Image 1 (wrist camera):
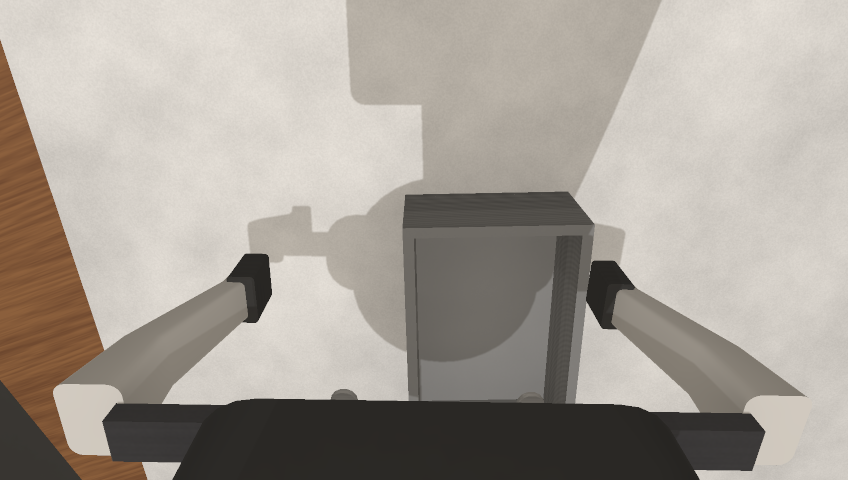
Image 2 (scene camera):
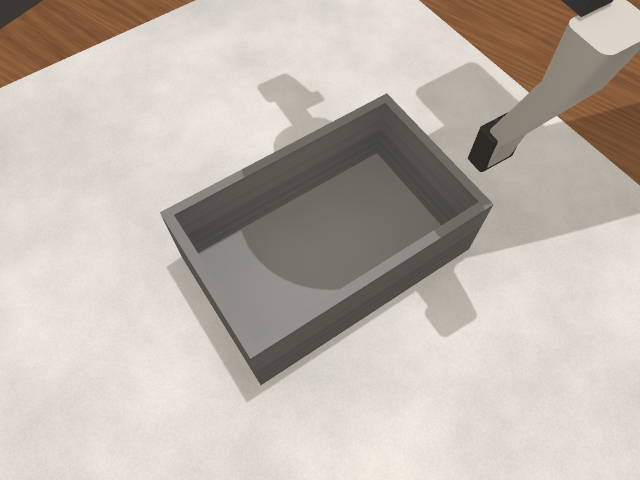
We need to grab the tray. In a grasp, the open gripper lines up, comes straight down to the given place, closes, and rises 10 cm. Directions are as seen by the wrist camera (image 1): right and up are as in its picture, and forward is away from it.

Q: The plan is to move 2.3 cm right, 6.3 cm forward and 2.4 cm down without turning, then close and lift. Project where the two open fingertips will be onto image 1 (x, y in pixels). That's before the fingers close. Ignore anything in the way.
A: [367, 322] and [597, 326]

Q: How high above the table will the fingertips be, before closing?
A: 1.8 cm

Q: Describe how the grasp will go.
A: It's held firmly, and lifts cleanly.

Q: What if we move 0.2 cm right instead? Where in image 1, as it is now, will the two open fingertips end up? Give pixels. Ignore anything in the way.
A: [276, 274] and [593, 281]

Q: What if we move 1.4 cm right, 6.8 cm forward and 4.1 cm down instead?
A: [346, 359] and [571, 363]
